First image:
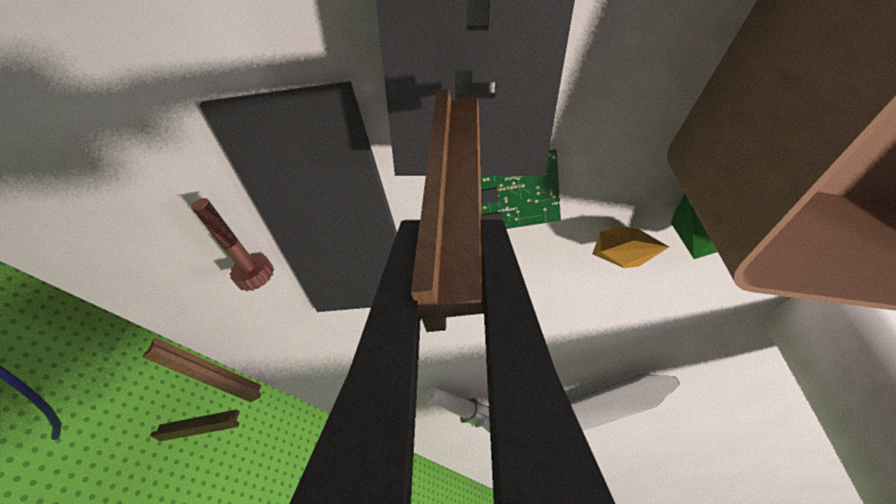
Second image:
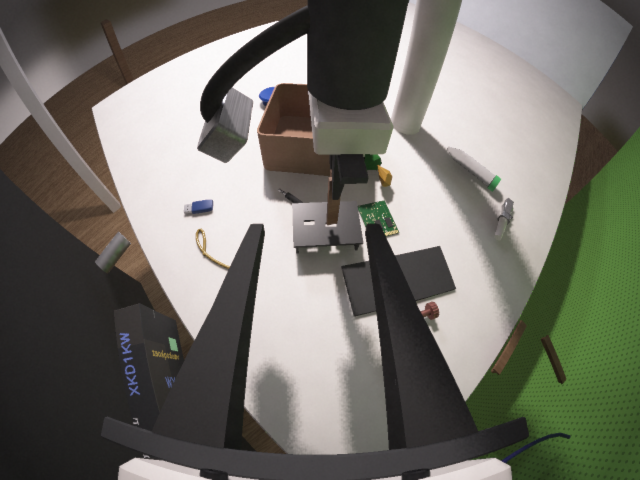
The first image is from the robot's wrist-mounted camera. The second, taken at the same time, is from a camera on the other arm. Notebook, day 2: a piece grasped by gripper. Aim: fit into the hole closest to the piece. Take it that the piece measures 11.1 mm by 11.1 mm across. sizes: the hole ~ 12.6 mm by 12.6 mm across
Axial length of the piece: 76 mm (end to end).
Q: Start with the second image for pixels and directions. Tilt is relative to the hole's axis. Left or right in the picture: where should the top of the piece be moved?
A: Right

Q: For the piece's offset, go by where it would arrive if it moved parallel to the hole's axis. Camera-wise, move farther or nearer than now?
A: Farther

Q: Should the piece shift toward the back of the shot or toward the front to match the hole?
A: Toward the back

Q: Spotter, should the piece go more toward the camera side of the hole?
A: No

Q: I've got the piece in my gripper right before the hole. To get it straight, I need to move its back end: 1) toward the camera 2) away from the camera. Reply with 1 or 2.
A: 2

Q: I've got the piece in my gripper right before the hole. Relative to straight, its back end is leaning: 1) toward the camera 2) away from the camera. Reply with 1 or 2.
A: 1

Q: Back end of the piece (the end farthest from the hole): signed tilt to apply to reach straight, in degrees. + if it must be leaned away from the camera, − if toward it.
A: 2°

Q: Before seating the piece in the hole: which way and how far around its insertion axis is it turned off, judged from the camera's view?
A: counterclockwise 11°
